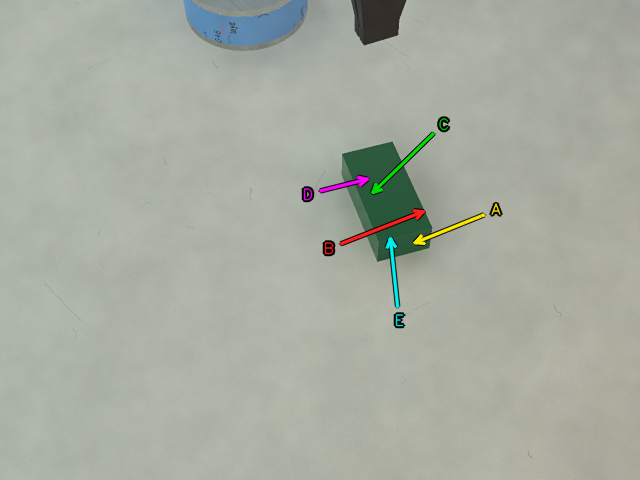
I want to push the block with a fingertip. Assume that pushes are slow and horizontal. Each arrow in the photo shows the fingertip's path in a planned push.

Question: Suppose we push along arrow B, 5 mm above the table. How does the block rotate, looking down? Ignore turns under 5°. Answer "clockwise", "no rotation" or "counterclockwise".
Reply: counterclockwise
